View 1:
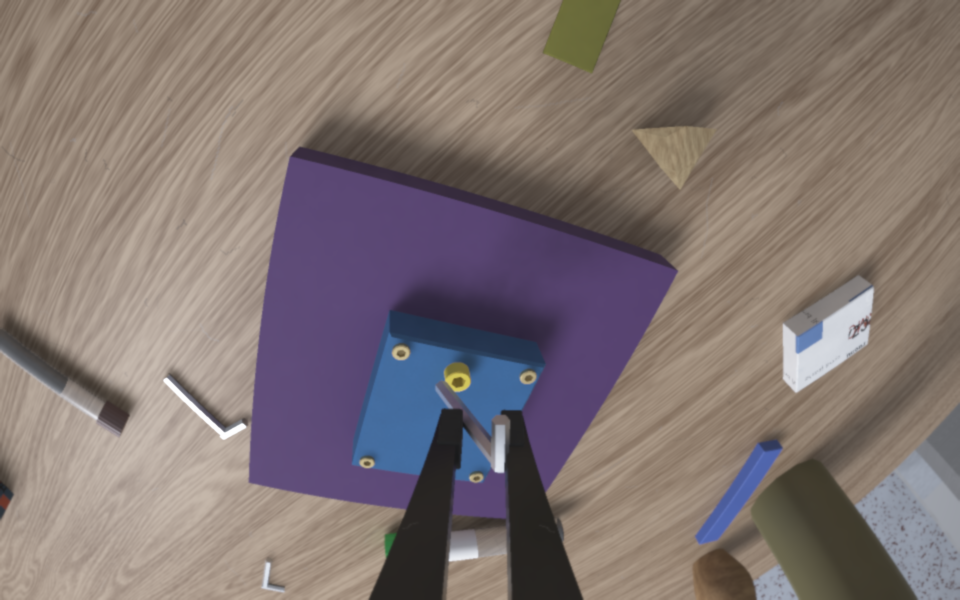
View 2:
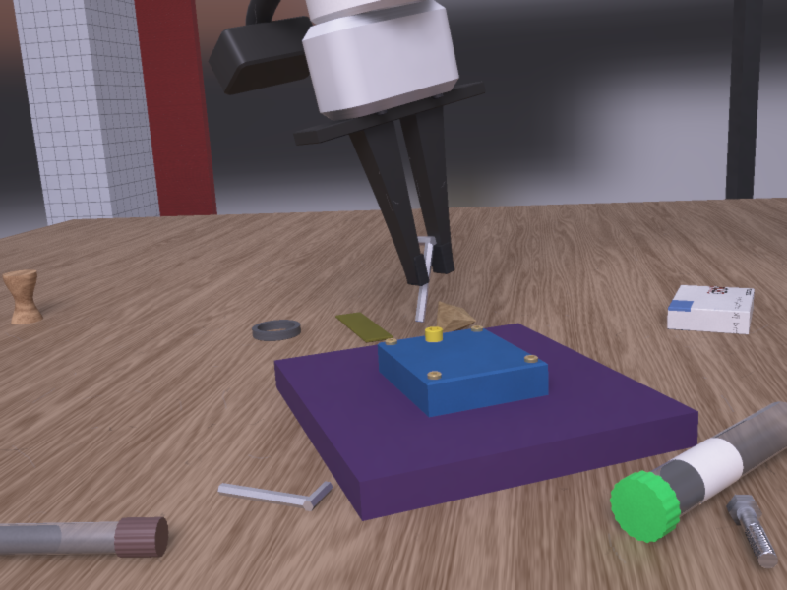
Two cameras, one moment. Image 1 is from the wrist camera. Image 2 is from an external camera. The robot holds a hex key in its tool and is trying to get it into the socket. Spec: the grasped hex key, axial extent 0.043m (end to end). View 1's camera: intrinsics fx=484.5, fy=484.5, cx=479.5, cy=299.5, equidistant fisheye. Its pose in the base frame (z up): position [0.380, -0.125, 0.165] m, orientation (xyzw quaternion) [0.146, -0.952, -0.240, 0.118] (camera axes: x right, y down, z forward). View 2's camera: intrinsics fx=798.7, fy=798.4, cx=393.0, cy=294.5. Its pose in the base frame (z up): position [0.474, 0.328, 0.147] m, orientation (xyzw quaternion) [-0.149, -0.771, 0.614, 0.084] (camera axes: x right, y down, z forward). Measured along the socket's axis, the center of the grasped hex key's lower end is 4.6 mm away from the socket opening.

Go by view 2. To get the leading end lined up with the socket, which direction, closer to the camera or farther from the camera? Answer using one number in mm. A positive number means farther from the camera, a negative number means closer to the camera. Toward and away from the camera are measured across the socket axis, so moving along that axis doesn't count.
2

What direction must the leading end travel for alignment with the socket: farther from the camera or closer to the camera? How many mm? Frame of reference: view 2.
farther, 2 mm

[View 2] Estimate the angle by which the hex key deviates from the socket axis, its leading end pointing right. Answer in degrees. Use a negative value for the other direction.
-10

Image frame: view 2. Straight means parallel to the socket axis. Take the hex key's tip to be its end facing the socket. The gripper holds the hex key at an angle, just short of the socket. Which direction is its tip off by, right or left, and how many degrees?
Left, 10 degrees

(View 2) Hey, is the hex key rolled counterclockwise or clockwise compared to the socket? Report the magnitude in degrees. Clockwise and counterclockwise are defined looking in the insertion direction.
counterclockwise, 19°

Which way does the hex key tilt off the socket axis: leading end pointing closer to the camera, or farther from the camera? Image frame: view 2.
closer

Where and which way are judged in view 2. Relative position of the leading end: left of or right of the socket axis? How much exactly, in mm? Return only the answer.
left, 7 mm

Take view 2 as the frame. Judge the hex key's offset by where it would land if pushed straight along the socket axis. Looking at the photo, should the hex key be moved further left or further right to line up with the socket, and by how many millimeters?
Further right, 7 mm
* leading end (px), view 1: [440, 385]
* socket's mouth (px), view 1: [458, 382]
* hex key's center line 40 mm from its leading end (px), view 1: [498, 459]
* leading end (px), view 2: [419, 321]
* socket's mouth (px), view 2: [433, 328]
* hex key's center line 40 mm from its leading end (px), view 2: [430, 242]
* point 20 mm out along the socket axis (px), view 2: [432, 290]
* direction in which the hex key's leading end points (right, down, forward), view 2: [-0.13, 0.99, -0.04]
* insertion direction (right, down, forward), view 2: [0.05, 0.97, 0.23]
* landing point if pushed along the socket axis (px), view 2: [420, 330]
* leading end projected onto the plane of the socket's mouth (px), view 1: [439, 377]

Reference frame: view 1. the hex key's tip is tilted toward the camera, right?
no

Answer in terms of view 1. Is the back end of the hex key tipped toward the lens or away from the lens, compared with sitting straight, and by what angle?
Toward the lens, 4°
